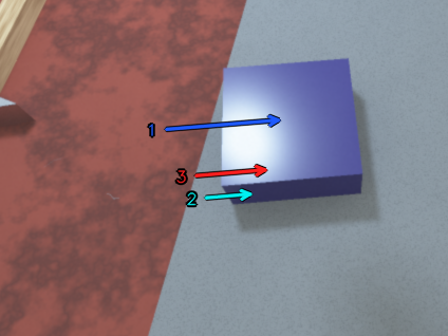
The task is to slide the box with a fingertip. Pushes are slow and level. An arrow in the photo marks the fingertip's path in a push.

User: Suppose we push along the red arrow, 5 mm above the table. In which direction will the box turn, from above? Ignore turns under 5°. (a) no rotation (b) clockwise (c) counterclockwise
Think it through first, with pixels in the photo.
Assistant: The push goes from (196, 175) to (264, 169).
In the photo, it goes mostly right.
The center of mass is at (291, 130). Projected to the push's height, it's at (293, 138).
The push's line passes below the center of mass.
Pushing right, below the center of mass, turns it counterclockwise.
Answer: c
